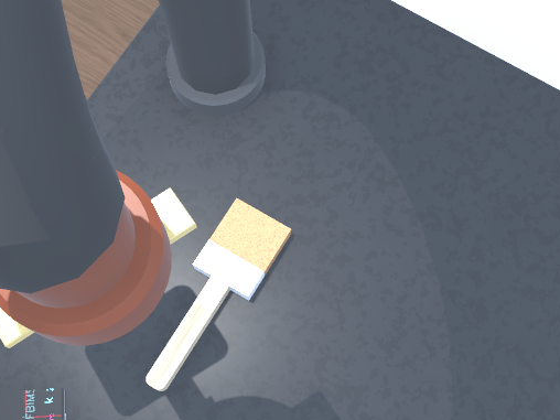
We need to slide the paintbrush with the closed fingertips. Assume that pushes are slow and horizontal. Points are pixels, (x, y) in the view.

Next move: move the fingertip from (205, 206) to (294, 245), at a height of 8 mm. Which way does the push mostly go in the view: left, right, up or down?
right

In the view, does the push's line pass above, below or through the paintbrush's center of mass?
Above it

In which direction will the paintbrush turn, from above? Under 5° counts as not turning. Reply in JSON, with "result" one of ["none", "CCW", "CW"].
{"result": "CW"}
